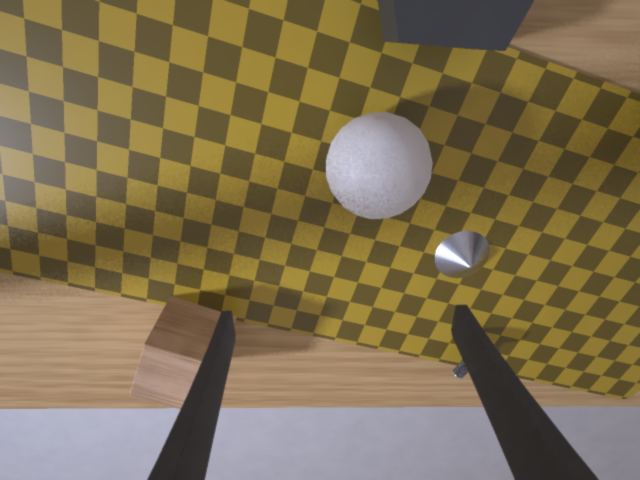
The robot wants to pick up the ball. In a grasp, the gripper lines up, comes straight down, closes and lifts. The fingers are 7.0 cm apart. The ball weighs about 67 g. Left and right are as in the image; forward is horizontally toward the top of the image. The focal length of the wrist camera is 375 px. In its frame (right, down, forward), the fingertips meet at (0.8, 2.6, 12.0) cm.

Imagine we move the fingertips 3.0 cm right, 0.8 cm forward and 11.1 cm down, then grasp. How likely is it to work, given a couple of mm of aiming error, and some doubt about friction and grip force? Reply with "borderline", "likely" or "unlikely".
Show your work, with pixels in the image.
Open fingertips: (319, 181) and (441, 179)
Their height above the table: 3.5 cm
Way in: clear.
The fingers overlap it by 2.5 cm from their tips.
Width at the pads: 5.7 cm
Once gripped, the pads press on it about 10° from head-on.
Weight: about 67 g
Center of mass: (377, 166), 0.6 cm horizontally from the middle of where it's gripped
The pads can hold that.
Answer: likely
